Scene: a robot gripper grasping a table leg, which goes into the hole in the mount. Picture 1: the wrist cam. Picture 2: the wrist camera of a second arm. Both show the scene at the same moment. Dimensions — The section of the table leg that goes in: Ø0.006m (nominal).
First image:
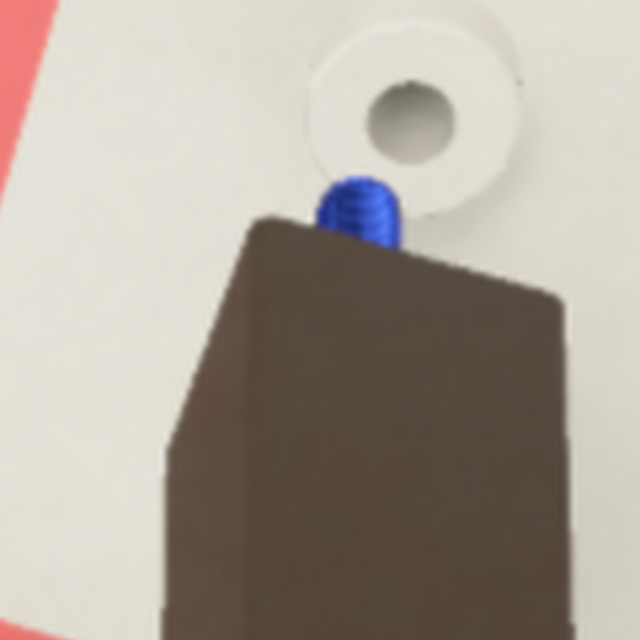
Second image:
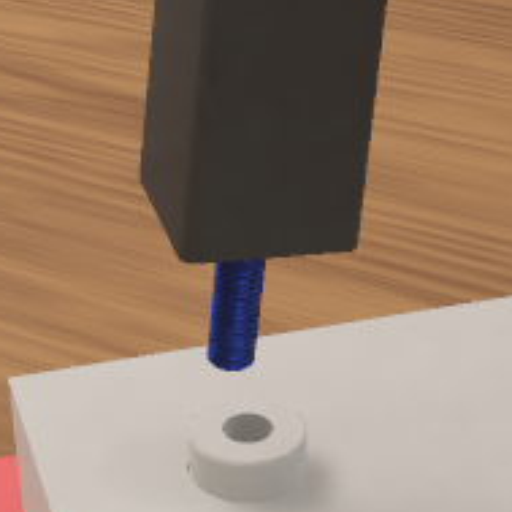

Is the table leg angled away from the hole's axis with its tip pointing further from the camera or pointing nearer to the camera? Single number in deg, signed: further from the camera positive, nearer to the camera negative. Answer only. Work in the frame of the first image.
-4
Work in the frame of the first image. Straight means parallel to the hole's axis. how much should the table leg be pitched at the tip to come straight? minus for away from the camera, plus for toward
-4°
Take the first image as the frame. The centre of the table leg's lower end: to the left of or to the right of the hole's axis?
Left
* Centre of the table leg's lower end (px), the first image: [358, 211]
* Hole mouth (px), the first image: [411, 123]
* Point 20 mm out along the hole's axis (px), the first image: [398, 263]
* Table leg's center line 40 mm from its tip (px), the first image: [360, 588]
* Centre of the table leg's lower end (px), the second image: [230, 358]
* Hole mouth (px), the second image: [247, 427]
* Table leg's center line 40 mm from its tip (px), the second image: [263, 38]
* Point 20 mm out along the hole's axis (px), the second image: [248, 290]
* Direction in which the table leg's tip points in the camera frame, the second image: [-0.08, 0.75, 0.66]
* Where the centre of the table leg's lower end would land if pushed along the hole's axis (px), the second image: [230, 438]
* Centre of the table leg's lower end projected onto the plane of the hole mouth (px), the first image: [367, 130]
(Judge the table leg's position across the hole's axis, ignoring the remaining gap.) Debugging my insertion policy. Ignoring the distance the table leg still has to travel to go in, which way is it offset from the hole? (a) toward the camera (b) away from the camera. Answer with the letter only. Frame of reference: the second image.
a
